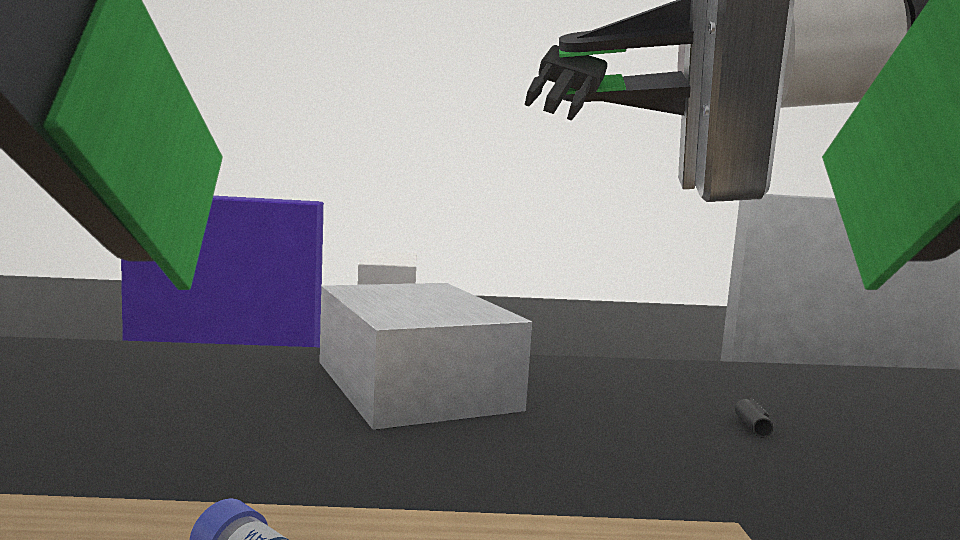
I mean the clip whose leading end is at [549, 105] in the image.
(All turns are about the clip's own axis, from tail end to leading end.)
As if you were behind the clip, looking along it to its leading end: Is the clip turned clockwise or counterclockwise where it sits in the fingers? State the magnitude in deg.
counterclockwise, 18°
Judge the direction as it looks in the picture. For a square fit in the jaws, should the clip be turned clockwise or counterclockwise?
counterclockwise
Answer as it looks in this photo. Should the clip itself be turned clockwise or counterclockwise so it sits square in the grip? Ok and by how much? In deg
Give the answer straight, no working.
counterclockwise, 18°
